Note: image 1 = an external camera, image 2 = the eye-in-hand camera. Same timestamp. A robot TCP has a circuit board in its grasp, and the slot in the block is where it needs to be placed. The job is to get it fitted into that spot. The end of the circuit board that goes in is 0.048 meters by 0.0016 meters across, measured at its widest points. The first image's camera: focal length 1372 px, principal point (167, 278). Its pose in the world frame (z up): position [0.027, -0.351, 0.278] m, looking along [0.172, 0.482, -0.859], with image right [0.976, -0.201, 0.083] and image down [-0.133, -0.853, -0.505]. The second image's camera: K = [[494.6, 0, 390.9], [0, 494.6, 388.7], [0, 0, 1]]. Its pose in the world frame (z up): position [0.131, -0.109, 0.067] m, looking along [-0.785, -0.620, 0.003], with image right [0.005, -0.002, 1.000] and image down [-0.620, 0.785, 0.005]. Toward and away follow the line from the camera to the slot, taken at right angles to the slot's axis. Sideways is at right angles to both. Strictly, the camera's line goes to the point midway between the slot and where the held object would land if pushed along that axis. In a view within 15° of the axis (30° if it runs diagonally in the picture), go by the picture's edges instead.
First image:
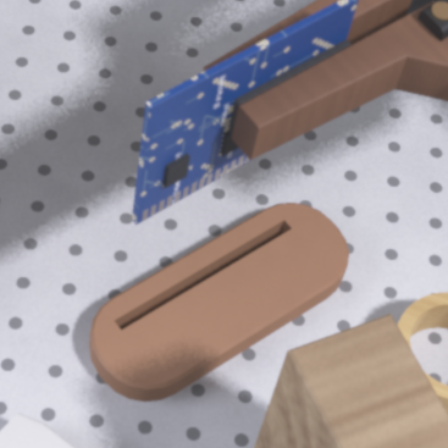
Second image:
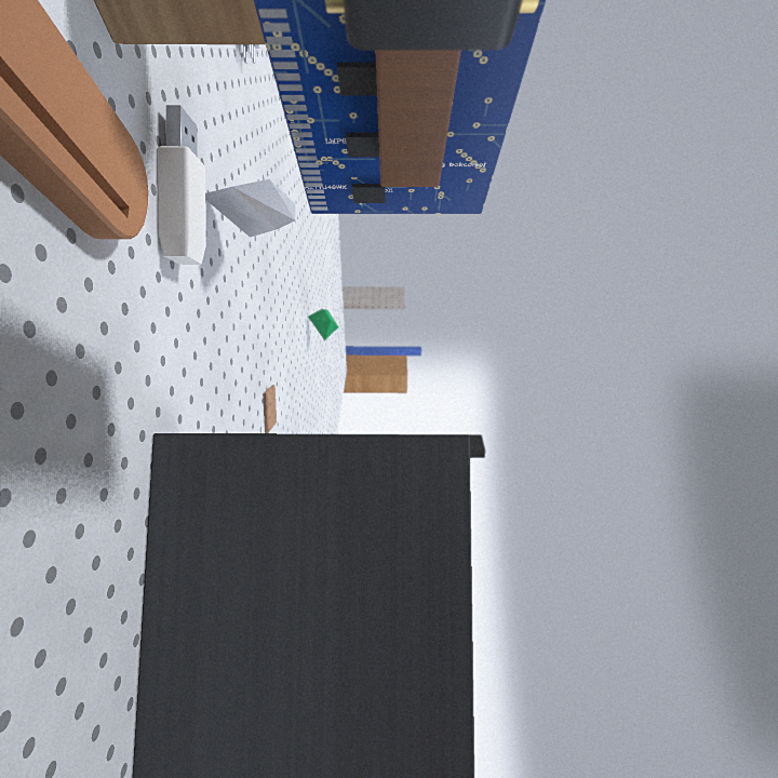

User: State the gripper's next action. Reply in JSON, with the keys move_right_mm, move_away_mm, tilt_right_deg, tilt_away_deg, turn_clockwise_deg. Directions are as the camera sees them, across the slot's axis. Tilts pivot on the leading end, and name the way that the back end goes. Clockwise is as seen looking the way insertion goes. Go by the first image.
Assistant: {"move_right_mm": -0.4, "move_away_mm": -0.4, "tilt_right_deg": 0, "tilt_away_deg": 0, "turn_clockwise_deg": 0}
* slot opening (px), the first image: (205, 273)
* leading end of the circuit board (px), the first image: (229, 169)
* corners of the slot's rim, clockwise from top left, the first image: (113, 320), (284, 219), (292, 228), (121, 330)
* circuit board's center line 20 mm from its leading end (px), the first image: (242, 109)
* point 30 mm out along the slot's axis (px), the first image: (220, 201)
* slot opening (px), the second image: (57, 131)
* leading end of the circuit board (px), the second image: (289, 130)
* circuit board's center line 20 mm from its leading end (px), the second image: (402, 130)
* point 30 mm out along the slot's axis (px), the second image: (225, 132)
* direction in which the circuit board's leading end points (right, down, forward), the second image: [-1.00, 0.00, 0.00]
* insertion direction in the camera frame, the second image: [-1.00, 0.00, 0.00]
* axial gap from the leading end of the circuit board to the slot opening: 41.5 mm
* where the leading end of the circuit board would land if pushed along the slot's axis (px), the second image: (55, 129)
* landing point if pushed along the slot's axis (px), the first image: (207, 272)
